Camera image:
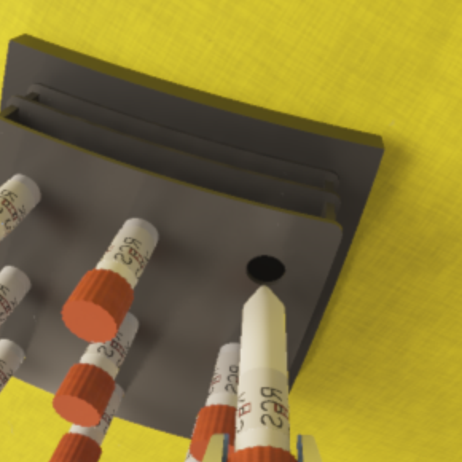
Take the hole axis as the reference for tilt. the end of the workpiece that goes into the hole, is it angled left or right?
left
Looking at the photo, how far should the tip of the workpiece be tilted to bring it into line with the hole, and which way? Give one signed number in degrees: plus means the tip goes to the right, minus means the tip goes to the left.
5°
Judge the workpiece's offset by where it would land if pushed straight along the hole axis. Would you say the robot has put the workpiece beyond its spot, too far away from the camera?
Yes
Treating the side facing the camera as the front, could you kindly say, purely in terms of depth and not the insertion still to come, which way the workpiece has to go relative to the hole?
Toward the front
